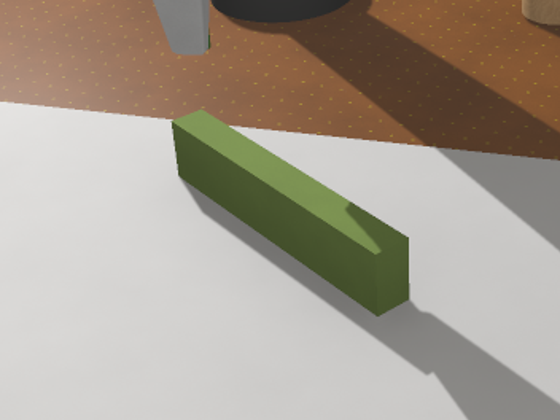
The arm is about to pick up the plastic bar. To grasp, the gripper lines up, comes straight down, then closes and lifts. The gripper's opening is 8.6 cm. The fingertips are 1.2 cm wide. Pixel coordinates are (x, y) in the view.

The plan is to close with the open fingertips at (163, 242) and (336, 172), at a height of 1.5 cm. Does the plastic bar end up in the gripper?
Yes
